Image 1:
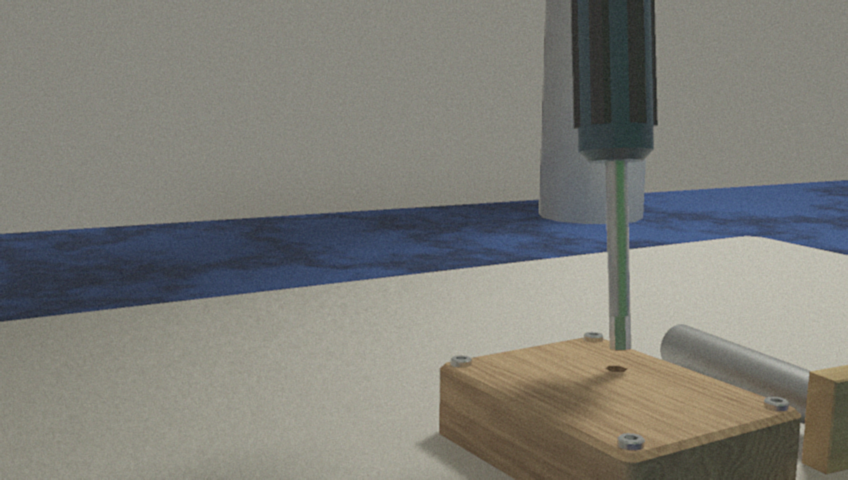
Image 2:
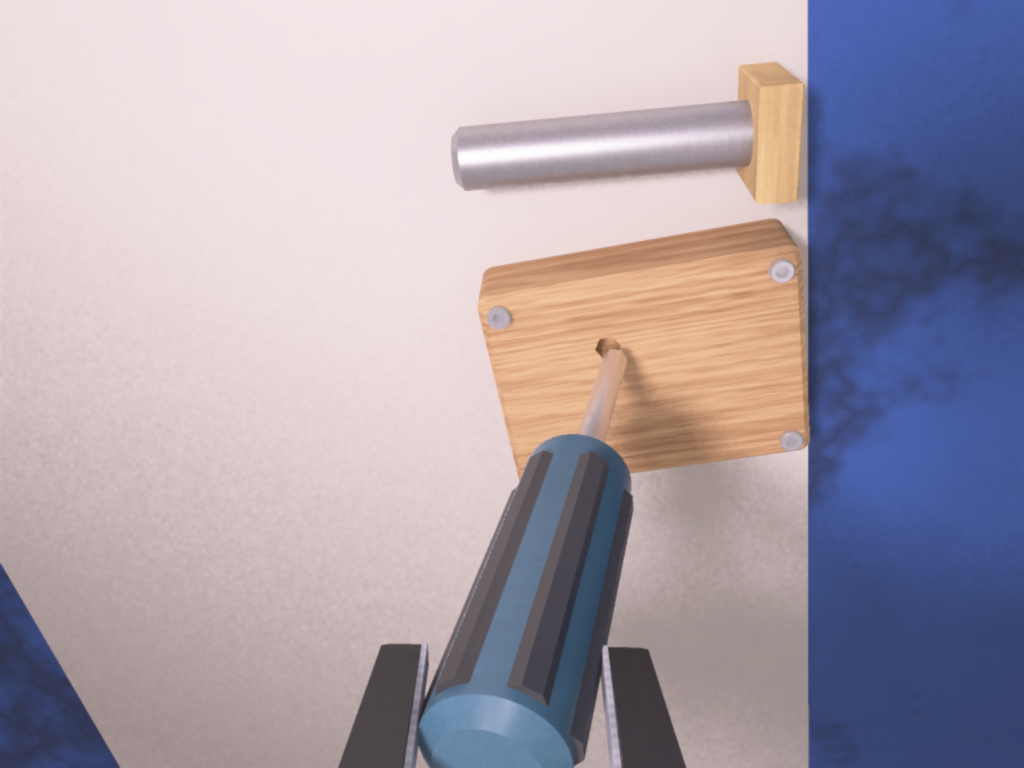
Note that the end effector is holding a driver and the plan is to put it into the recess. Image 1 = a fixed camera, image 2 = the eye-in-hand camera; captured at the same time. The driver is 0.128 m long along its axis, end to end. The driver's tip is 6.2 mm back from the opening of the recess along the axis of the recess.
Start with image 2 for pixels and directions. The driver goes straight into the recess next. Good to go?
Not yet. Tilt the driver's tail end 10° right and 4° to the far side, pivoting on its leading end. Turn it 12° counterclockwise, as seen from its tail end. Shift the driver 2 mm left. Then slide it straight in.
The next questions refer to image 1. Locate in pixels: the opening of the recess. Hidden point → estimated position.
[616, 368]
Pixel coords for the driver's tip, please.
[620, 350]
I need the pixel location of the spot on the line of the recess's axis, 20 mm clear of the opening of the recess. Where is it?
[619, 302]
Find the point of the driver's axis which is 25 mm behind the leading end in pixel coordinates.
[618, 264]
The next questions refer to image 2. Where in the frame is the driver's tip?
[615, 358]
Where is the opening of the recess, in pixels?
[607, 347]
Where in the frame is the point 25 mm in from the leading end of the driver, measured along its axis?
[601, 404]
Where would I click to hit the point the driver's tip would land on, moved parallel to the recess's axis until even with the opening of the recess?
[613, 347]
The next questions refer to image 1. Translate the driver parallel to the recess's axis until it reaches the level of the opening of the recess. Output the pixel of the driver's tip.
[619, 370]
